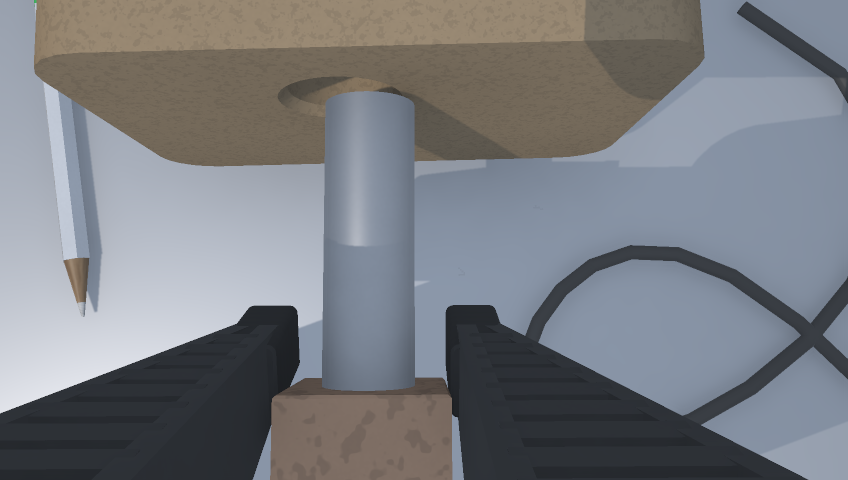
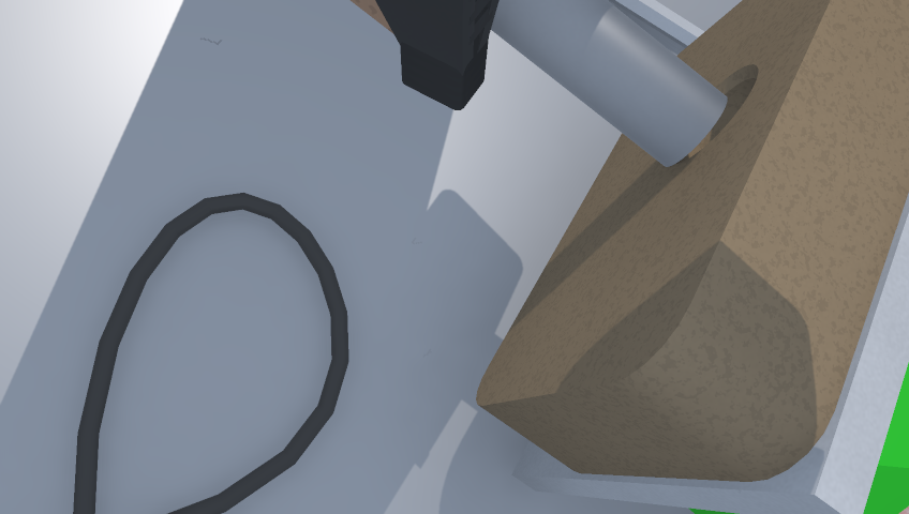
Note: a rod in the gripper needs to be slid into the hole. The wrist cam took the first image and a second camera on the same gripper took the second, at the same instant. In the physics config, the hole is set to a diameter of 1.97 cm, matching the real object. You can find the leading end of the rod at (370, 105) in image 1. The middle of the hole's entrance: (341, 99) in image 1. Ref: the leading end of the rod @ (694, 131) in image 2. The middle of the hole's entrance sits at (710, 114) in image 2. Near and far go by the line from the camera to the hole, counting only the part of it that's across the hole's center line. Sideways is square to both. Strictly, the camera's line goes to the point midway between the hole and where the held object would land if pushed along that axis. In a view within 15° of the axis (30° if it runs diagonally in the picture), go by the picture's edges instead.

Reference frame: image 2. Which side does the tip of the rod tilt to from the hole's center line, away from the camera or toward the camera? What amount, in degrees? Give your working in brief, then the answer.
If it were straight, the rod would be seen about 74° from end-on
It's seen about 76° from end-on
Its rear end leans 76 - 74 = 2° away from the camera, so its tip points toward the camera
So: toward, 2°
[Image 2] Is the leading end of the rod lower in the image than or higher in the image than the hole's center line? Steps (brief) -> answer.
Tip at (694, 131), hole at (710, 114)
Gap along the axis ≈ 1.3 mm
Pushed straight in, it lands at (699, 135)
Its miss has a component of 23.3 px down in the image
Scale that way ≈ 5.57 px/mm
Offset = 23.3 / 5.57 = 4.2 mm
So: lower
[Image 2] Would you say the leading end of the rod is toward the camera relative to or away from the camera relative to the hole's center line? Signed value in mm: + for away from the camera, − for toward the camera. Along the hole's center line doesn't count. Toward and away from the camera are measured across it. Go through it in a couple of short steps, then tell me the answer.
Image 2: tip at (694, 131), hole at (710, 114)
Image 1: tip at (370, 105), hole at (341, 99)
Let g be the gap along the axis, d the offset away from image 2's camera, and s the offset downward in image 2
s ≈ 4.2 mm
In image 2 it looks 0.3 mm out along the axis: 0.96 g + 0.28 d = 0.3
In image 1 it looks 5.4 mm across the axis (right is positive): -0.6 d + 0.8 s = 5.4
Solving: g = 1.3 mm, d = -3.4 mm
So: -3.4
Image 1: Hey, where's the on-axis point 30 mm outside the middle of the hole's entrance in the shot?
(343, 257)
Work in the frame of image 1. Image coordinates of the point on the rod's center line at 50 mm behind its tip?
(368, 374)
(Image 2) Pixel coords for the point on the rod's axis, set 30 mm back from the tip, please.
(570, 32)
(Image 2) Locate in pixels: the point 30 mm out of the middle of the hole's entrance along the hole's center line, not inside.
(588, 18)
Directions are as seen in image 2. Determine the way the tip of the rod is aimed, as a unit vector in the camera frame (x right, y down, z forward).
[0.80, 0.59, 0.10]
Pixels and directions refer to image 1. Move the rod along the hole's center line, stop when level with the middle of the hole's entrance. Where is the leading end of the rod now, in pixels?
(370, 98)
